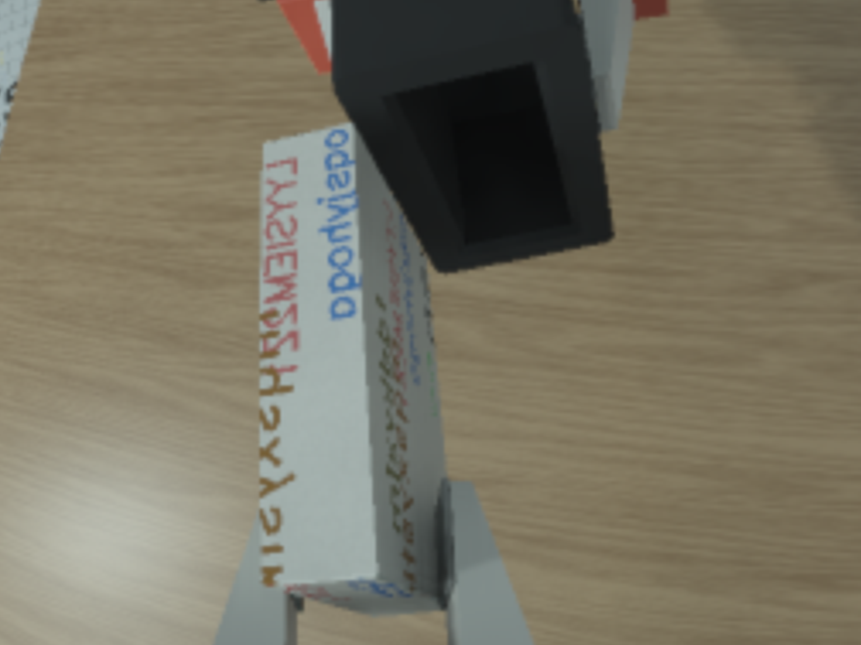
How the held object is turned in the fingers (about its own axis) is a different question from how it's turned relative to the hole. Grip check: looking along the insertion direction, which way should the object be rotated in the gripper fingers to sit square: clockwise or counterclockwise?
Clockwise

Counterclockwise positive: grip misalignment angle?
+17°

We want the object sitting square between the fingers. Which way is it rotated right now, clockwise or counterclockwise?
Right now it's rotated counterclockwise, by 17°.

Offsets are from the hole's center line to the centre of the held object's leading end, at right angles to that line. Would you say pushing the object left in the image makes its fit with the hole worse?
Yes

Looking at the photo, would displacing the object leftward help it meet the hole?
No

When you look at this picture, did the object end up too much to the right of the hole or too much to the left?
left
